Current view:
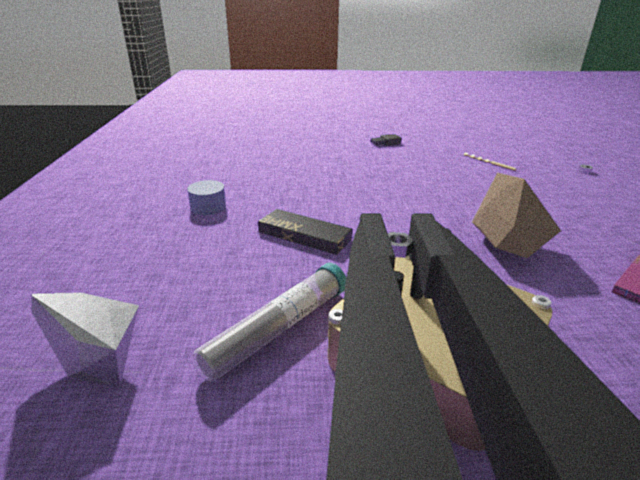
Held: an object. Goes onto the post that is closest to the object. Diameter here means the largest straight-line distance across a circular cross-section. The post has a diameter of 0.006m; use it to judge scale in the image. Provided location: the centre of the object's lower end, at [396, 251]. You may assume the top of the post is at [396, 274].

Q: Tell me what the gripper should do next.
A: Move the object 1 mm to the right and 3 mm toward the viewer. Then slide it straight on.
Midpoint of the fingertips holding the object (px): [394, 232]
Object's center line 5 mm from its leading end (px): [398, 239]
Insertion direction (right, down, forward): [-0.01, 0.87, 0.50]
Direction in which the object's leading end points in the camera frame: [-0.01, 0.87, 0.50]
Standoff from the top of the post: 8 mm
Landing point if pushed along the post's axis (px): [394, 269]
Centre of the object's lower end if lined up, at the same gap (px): [398, 255]
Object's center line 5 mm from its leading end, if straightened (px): [398, 239]
